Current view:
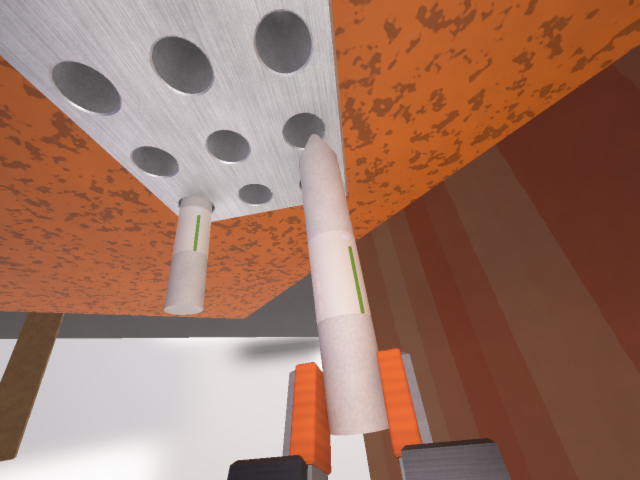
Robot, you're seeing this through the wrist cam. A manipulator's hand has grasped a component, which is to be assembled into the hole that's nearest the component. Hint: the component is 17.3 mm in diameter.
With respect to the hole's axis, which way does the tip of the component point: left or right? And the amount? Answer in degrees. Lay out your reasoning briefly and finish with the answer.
Tip at (314, 137)
50 mm back along its center line: (328, 227)
If it were straight, that would be at (328, 227)
The difference has a component of 0.0 px left
At about 2.63 px/mm, that's 0.0 / 2.63 = 0.0 mm
Its back end leans asin(0.0 / 50) = 0° that way
Final answer: 0°

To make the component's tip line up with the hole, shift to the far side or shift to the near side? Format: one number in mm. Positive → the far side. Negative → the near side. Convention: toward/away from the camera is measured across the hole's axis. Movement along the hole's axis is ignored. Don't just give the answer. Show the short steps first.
Tip at (314, 137), hole at (304, 132)
Gap along the axis ≈ 1.3 mm
Pushed straight in, it lands at (313, 135)
Its miss has a component of 4.8 px to the far side
Scale that way ≈ 1.77 px/mm
Offset = 4.8 / 1.77 = 2.7 mm
Final answer: -2.7
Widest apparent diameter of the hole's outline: 41 px
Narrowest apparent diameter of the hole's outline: 35 px
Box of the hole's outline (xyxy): [283, 114, 324, 148]
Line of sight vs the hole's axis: 39°
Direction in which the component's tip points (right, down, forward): [-0.12, -0.87, 0.48]
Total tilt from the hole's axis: 0°
